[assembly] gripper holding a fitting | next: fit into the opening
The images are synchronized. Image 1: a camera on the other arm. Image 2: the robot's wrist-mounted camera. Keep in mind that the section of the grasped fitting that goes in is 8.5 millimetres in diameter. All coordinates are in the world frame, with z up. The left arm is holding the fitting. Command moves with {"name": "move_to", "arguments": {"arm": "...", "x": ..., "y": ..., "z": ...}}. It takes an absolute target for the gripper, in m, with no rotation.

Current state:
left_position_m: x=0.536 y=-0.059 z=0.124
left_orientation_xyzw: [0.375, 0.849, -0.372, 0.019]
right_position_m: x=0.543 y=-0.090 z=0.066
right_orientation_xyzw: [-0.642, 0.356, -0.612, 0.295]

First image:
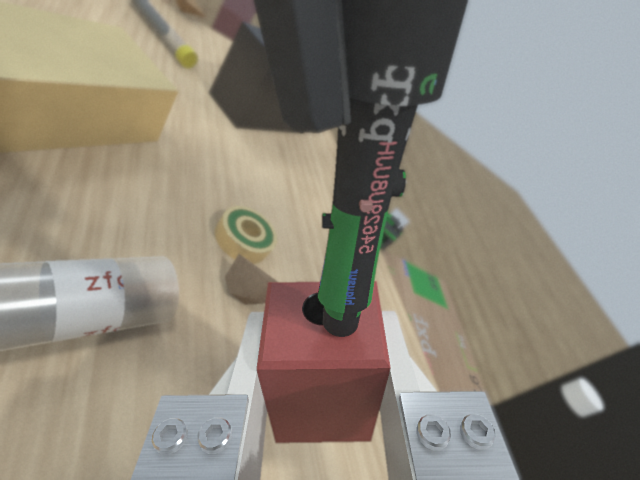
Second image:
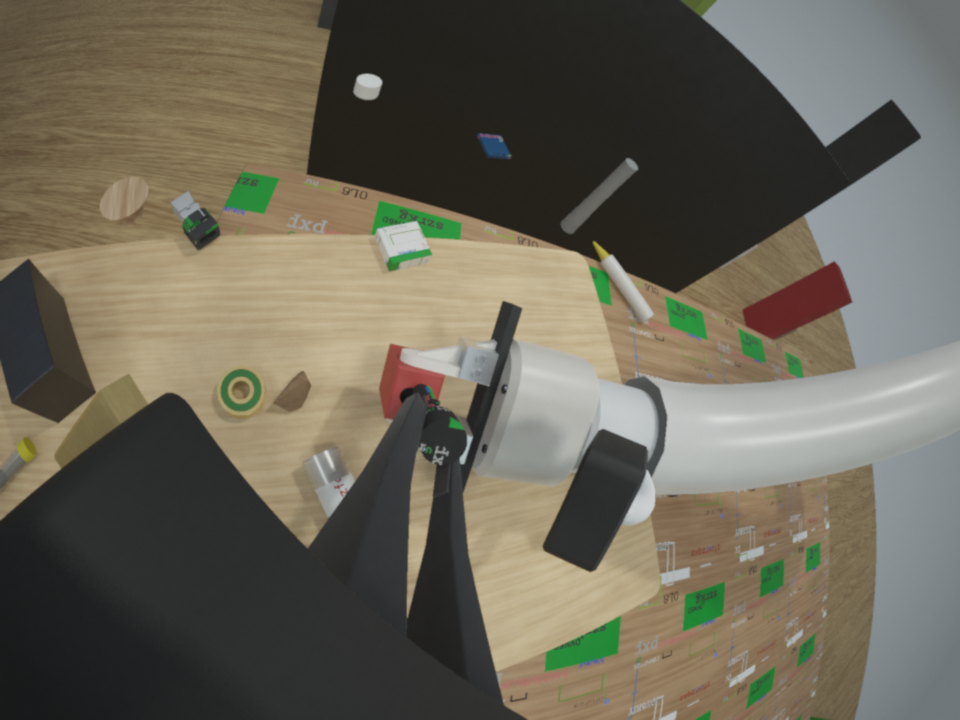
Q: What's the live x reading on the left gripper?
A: 0.536 m

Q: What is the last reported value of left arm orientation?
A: [0.375, 0.849, -0.372, 0.019]

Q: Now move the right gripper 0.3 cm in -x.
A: {"name": "move_to", "arguments": {"arm": "right", "x": 0.540, "y": -0.090, "z": 0.066}}
